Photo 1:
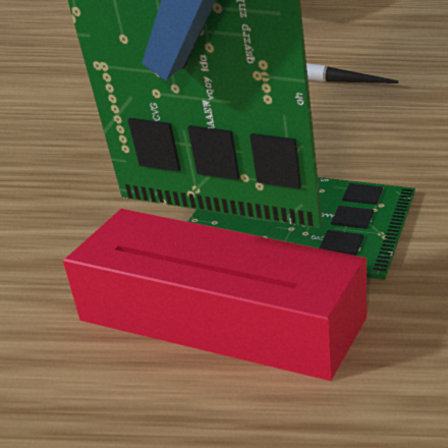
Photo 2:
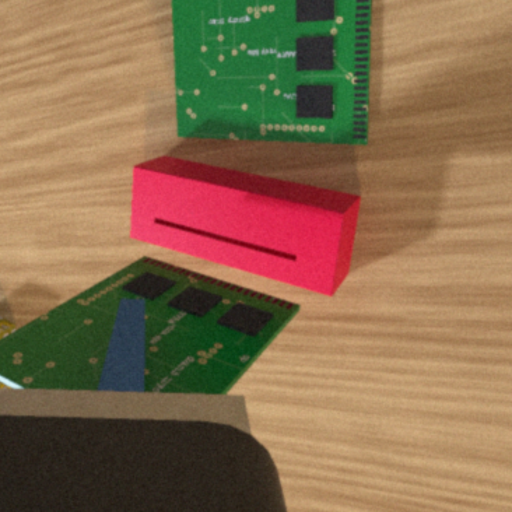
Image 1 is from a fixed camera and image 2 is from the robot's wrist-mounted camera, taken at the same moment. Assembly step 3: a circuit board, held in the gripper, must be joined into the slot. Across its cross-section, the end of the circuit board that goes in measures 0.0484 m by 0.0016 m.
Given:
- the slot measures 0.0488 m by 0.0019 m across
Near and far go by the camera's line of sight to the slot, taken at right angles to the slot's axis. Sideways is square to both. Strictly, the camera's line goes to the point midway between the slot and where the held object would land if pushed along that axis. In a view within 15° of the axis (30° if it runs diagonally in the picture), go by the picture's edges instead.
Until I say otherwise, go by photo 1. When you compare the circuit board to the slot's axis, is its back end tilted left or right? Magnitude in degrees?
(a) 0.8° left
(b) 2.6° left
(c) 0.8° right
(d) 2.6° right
b
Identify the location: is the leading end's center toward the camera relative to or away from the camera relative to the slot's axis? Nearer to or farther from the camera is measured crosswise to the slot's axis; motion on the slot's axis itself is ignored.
toward
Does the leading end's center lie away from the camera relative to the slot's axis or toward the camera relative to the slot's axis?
toward
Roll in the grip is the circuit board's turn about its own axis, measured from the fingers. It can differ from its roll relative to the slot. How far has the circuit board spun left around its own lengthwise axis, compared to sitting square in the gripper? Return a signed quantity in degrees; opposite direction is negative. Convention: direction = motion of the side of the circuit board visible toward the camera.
-0.3
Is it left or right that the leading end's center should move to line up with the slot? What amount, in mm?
left, 5.3 mm
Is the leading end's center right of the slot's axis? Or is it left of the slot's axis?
right
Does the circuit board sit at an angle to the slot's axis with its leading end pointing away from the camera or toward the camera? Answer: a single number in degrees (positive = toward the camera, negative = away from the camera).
-0.1
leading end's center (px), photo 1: [219, 211]
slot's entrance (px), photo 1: [203, 266]
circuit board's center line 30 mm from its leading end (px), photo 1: [195, 83]
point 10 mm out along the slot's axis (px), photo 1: [198, 231]
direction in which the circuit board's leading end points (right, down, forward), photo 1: [0.03, 0.78, 0.63]
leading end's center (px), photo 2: [216, 280]
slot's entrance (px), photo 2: [220, 238]
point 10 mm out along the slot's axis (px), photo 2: [205, 248]
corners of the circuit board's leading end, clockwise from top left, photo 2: [146, 255], [298, 303], [298, 309], [146, 260]
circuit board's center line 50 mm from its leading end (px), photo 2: [100, 370]
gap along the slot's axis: 19.8 mm
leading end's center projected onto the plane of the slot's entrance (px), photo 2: [245, 257]
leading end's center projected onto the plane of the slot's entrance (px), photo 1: [229, 282]
